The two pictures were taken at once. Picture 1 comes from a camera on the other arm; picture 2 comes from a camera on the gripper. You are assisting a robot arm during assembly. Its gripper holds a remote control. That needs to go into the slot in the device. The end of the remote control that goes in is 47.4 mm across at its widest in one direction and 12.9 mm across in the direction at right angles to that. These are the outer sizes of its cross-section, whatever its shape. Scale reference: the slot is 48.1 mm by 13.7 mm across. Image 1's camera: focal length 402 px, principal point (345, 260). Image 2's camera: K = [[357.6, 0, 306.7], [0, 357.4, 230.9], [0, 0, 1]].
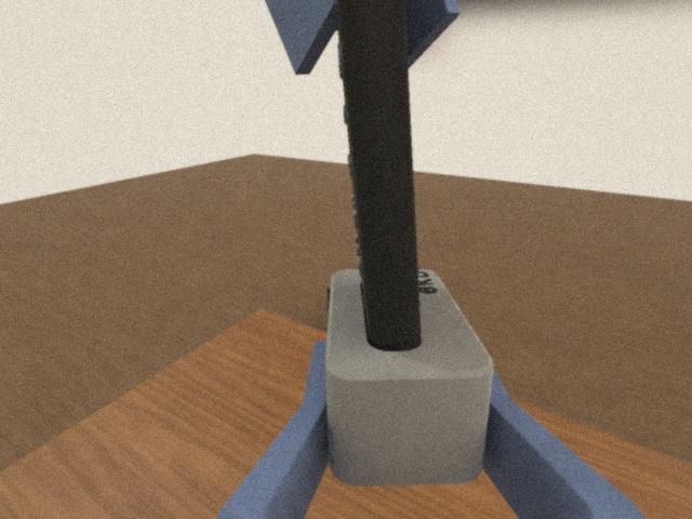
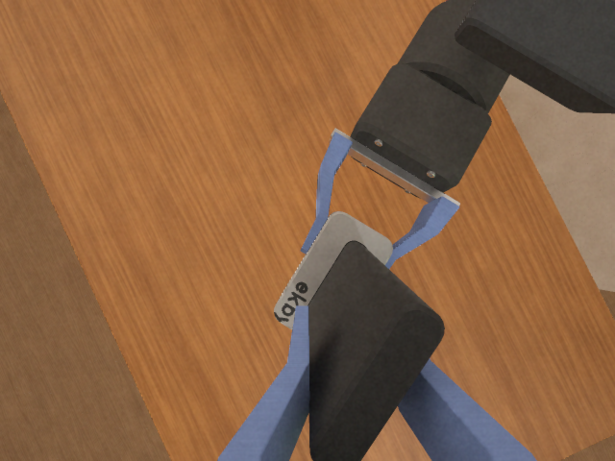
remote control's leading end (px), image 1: (387, 305)
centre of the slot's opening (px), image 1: (386, 307)
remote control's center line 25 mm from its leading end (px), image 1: (380, 222)
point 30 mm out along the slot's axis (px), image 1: (387, 205)
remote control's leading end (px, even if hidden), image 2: (336, 281)
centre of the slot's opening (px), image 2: (337, 281)
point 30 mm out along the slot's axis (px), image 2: (338, 295)
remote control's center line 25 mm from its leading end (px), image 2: (341, 295)
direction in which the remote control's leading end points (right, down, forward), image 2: [-0.01, -0.11, 0.99]
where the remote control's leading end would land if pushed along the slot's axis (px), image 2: (336, 281)
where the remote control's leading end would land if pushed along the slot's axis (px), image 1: (387, 307)

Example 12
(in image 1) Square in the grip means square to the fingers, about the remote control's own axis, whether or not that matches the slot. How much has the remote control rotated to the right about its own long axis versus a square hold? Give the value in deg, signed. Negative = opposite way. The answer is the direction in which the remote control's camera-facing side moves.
-31.5

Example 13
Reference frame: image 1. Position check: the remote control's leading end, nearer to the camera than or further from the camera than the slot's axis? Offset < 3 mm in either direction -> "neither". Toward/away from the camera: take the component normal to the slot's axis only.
neither

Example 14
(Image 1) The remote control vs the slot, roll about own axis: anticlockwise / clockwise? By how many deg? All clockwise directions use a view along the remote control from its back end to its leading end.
0.0°

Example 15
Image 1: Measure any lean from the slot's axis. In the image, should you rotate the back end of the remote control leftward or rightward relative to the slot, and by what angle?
Rightward, 4.7°
